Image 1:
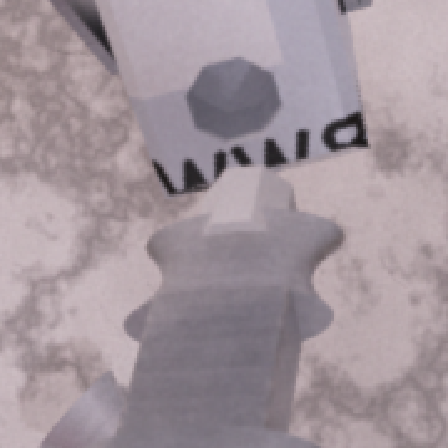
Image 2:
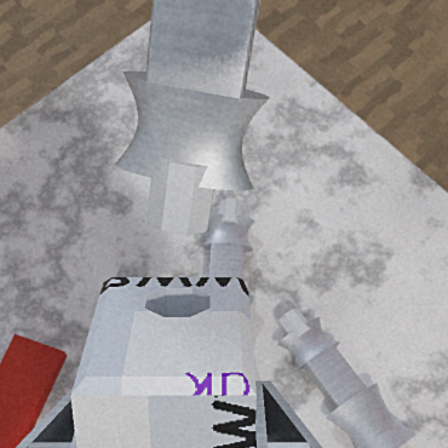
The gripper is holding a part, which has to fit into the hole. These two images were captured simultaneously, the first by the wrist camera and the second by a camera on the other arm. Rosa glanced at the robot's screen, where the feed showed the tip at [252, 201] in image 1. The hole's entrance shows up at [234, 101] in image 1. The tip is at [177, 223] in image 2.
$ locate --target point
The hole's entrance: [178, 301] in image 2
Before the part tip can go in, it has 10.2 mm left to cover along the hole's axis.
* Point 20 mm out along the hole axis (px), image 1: [237, 198]
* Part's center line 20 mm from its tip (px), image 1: [228, 317]
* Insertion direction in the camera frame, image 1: [-0.03, -0.65, 0.76]
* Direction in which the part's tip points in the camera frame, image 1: [0.11, -0.68, 0.72]
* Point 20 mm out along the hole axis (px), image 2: [174, 174]
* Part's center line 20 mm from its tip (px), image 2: [195, 89]
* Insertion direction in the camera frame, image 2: [0.00, 0.86, 0.52]
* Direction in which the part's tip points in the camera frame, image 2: [-0.15, 0.85, 0.50]
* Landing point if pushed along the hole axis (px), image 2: [179, 283]
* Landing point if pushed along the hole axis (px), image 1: [250, 153]
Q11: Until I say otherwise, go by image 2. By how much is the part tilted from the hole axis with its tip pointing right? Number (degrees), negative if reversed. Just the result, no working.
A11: -9
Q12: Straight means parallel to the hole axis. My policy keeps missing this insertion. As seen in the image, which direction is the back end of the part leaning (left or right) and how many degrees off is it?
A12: Right, 9 degrees
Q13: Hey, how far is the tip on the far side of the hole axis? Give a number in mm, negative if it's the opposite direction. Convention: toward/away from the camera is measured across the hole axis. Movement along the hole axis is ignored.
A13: 7
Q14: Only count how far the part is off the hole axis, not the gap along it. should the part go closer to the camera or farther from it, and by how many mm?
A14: closer to the camera, 7 mm
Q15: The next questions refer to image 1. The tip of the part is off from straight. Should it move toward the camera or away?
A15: away
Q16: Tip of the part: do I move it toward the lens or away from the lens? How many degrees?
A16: Away from the lens, 2°
